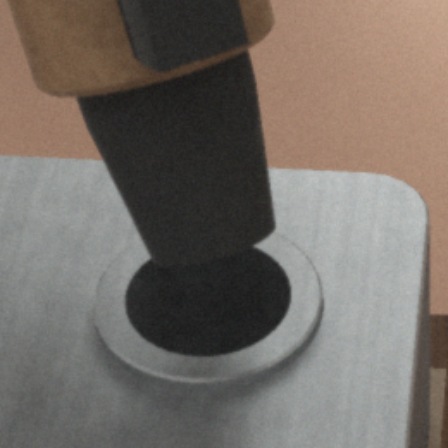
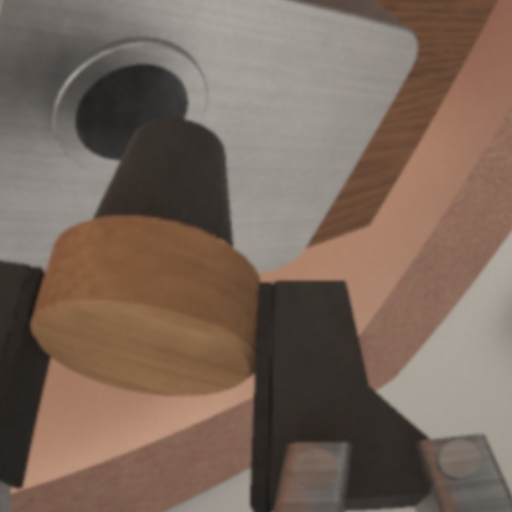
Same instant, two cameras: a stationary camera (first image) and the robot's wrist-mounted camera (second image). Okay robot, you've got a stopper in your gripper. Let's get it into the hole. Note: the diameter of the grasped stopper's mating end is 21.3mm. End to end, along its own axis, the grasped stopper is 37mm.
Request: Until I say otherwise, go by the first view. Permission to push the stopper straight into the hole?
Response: Not yet. Swing the stopper's rear end 10 degrees right and 28 degrees to the near side, pivoting on its tip. Shift the stopper 2 mm left and 4 mm to the far side. Then push it straight in.
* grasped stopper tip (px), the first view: (214, 242)
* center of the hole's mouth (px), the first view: (208, 296)
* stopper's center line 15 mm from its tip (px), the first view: (179, 128)
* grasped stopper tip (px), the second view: (178, 151)
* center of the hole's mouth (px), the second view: (132, 114)
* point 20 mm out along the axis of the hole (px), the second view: (170, 189)
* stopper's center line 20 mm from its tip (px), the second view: (159, 251)
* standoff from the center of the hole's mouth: 13 mm
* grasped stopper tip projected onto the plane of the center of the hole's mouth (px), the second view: (153, 106)
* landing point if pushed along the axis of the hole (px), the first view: (222, 315)

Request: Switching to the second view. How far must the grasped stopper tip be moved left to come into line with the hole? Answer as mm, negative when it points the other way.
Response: 4
